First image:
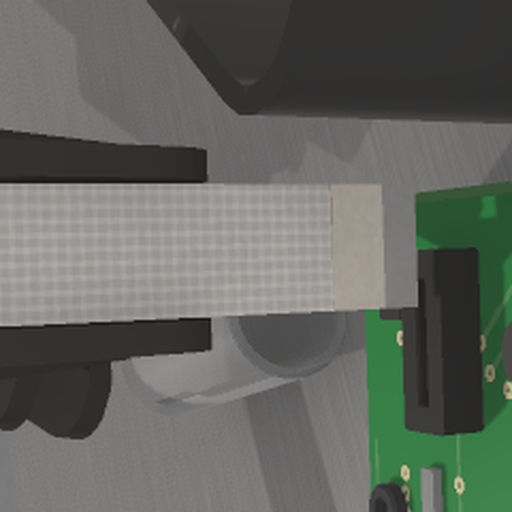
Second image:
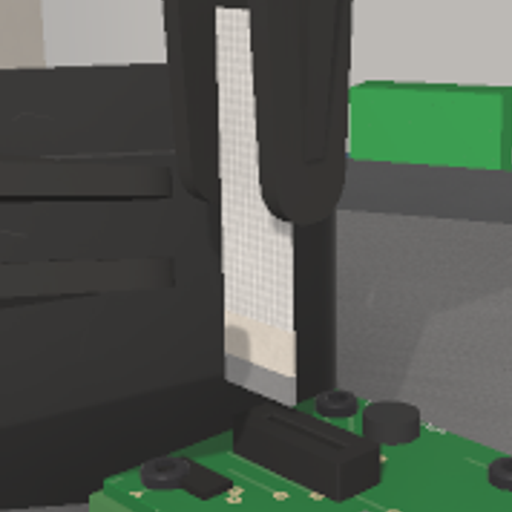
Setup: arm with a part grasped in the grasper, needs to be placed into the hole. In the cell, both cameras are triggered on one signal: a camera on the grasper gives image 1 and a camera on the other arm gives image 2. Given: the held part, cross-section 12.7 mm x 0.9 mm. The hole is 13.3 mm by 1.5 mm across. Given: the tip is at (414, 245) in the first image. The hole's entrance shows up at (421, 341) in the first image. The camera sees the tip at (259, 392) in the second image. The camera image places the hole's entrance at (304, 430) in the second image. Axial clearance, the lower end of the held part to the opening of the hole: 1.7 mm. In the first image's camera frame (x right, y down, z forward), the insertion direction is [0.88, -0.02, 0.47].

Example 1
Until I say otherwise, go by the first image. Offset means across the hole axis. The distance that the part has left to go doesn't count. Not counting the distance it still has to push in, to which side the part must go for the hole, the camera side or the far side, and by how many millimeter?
To the far side, 1.9 mm.

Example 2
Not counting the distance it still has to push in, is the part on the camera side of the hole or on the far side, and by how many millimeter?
On the camera side, 1.9 mm.

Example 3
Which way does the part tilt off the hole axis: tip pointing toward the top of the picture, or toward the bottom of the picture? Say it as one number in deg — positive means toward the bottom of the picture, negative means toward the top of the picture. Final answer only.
-0.1

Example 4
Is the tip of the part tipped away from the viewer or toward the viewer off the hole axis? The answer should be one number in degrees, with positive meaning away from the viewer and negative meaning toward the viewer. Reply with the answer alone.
0.0
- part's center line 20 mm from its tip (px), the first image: (240, 249)
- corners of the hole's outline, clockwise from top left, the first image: (415, 278), (423, 278), (427, 404), (419, 403)
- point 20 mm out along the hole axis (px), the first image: (251, 351)
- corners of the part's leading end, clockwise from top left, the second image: (225, 379), (230, 378), (295, 404), (290, 406)
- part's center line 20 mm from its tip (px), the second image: (256, 245)
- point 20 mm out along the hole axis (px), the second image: (302, 277)
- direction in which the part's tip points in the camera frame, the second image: [0.02, 0.96, 0.27]
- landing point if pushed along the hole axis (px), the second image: (260, 403)
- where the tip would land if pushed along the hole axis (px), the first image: (427, 245)
